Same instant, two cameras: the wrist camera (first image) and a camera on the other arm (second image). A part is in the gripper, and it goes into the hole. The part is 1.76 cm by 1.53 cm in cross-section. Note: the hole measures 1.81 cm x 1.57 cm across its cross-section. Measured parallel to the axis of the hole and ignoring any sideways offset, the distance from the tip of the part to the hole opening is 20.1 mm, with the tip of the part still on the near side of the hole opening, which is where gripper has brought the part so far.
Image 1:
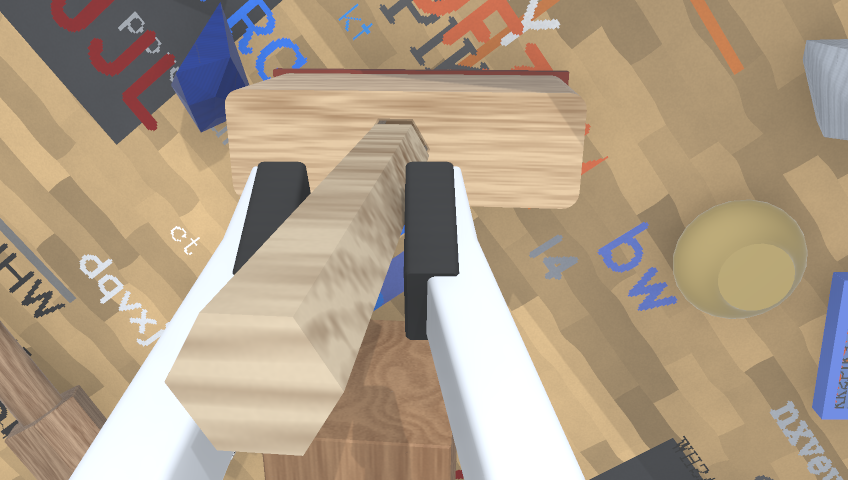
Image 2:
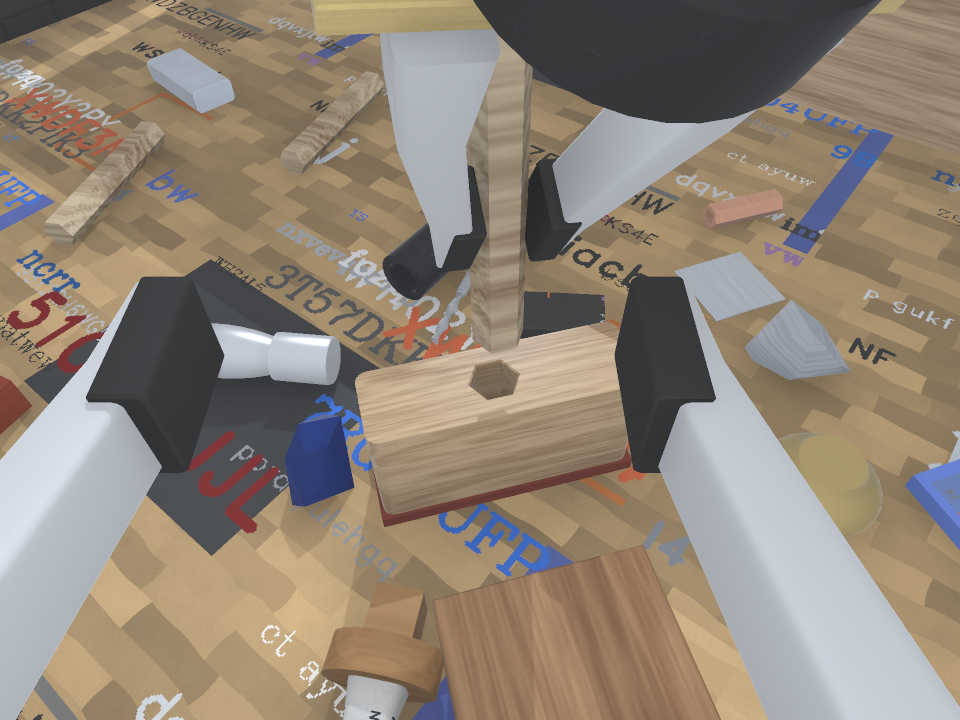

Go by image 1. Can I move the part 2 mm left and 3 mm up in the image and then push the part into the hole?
Not yet. That move goes the wrong way. Move the part 2 mm left and 3 mm down in the image. Then slide it straight in.
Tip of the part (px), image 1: (393, 154)
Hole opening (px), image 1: (395, 149)
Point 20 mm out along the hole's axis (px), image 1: (385, 165)
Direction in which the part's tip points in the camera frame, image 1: [0.09, -0.34, 0.94]
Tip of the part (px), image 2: (497, 334)
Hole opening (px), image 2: (494, 379)
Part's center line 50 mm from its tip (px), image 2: (497, 214)
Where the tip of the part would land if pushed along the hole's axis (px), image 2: (498, 372)
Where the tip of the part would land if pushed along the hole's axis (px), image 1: (403, 139)
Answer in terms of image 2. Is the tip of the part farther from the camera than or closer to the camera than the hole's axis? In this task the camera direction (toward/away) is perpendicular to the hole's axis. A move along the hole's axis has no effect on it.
Farther
